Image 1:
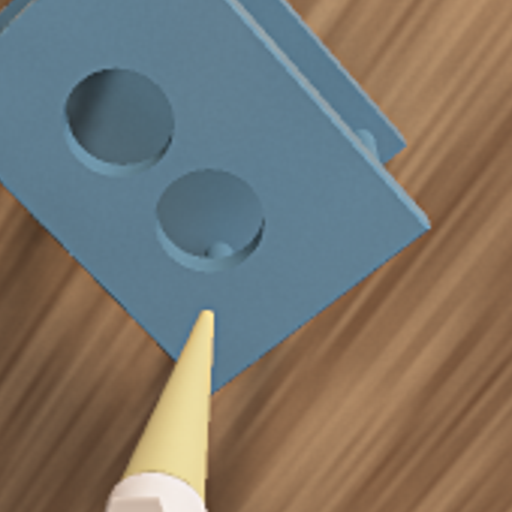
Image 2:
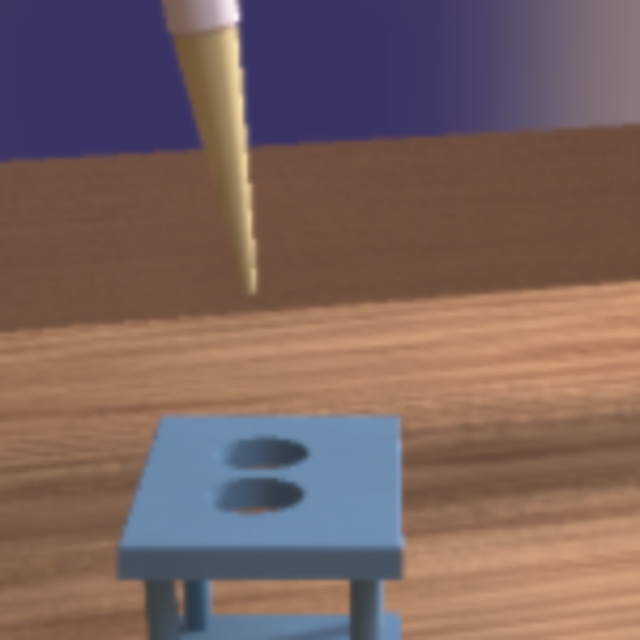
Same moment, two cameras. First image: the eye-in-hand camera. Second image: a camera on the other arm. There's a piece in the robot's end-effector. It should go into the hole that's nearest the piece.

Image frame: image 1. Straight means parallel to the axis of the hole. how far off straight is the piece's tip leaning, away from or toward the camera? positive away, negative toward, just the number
-6°
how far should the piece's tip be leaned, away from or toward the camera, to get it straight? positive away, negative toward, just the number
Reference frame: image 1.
+6°
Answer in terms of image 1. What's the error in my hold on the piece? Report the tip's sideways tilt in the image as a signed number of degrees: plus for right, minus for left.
5°
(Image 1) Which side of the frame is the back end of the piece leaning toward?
Left
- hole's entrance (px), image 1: (209, 221)
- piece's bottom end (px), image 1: (206, 316)
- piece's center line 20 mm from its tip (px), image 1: (183, 407)
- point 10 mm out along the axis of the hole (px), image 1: (207, 247)
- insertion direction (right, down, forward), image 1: [0.08, -0.42, 0.91]
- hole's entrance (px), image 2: (254, 495)
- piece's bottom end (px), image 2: (250, 292)
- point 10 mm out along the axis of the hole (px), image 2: (252, 434)
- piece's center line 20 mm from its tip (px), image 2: (227, 159)
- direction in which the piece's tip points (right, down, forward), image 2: [0.14, 0.90, 0.41]
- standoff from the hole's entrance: 32.6 mm
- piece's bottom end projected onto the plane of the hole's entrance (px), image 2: (257, 496)
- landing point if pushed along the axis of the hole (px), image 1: (214, 222)
